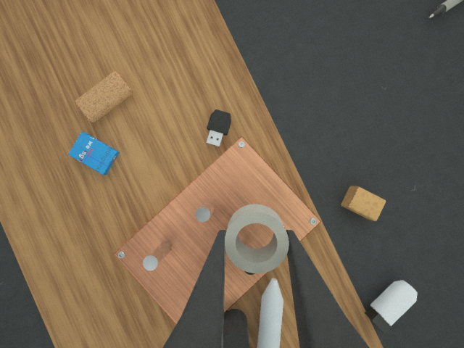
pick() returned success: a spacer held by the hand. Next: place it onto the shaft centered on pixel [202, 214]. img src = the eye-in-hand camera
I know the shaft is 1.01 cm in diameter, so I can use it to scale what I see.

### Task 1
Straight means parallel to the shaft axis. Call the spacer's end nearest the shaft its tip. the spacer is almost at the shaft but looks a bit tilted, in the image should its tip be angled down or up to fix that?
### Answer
its tip should be angled down.
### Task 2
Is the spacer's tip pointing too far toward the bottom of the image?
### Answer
No
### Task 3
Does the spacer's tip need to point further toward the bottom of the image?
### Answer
Yes
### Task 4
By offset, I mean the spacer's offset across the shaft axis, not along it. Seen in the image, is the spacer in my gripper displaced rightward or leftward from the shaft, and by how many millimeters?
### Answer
Rightward, 30.8 mm
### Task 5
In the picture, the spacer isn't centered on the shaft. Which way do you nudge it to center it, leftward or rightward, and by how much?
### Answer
Leftward, 30.8 mm
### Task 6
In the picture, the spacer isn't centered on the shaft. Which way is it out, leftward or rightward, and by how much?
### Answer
Rightward, 30.8 mm
